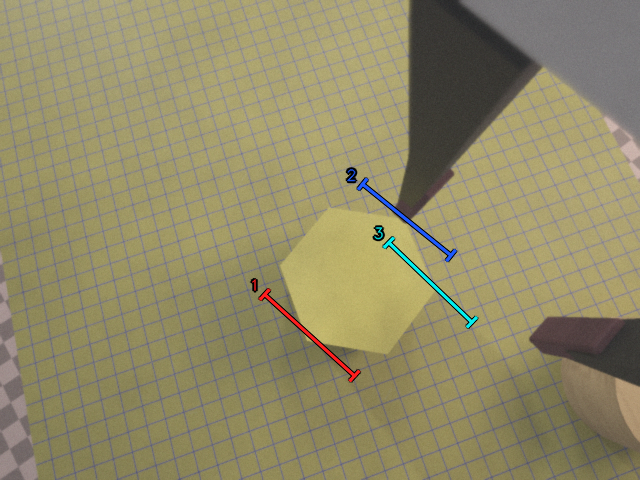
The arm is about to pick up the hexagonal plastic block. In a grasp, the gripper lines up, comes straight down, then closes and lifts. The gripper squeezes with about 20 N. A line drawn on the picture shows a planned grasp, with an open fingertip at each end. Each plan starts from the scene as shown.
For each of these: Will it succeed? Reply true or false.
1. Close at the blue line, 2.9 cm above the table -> false
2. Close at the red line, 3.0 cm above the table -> false
